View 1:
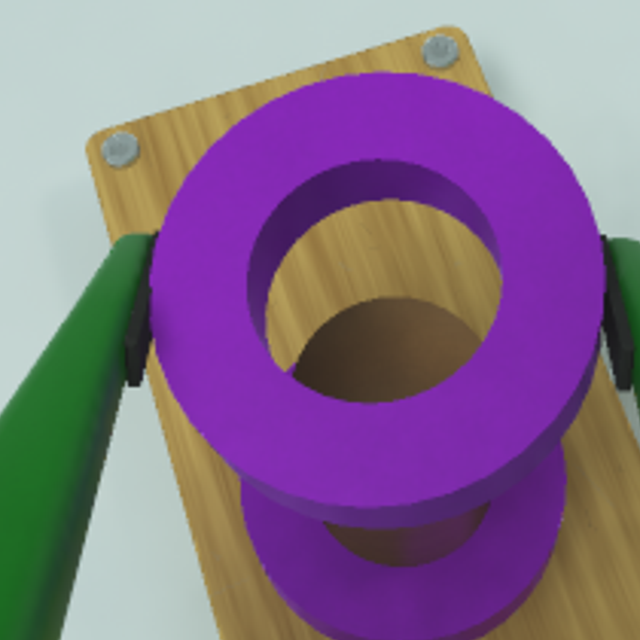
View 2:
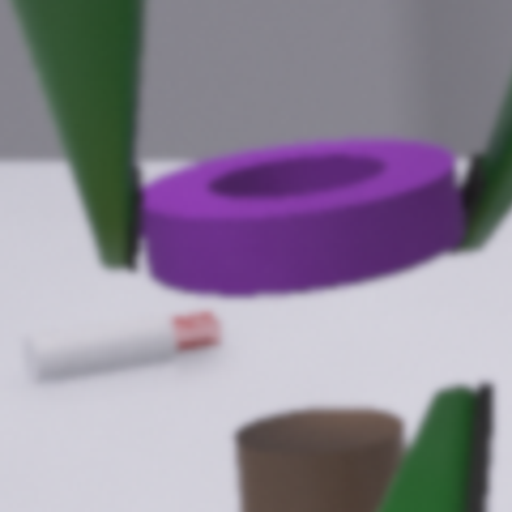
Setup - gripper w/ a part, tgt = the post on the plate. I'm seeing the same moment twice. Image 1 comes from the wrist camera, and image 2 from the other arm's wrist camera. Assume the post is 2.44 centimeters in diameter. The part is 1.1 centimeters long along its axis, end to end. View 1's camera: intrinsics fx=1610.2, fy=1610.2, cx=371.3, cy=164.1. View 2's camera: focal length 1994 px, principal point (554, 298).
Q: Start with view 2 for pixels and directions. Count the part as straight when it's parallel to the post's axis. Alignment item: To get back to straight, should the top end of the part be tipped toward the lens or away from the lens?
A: The top end should be tipped 4° away from the lens.
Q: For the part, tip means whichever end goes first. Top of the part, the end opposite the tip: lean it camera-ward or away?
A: Away
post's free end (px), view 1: (394, 393)
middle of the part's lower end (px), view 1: (385, 312)
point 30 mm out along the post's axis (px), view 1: (384, 295)
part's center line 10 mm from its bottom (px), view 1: (374, 280)
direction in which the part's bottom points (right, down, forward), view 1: [0.12, 0.39, 0.91]
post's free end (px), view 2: (319, 429)
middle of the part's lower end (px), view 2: (307, 250)
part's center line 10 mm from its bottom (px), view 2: (297, 181)
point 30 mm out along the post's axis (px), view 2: (304, 221)
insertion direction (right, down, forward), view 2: [0.04, 0.98, 0.21]
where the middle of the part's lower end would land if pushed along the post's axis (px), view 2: (319, 429)
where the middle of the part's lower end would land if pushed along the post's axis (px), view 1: (393, 395)
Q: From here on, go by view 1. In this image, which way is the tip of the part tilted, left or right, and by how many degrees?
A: Right, 4 degrees
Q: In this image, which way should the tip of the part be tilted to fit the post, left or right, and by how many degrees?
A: Left, 4 degrees
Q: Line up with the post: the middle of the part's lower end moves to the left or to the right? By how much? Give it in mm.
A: 0 mm
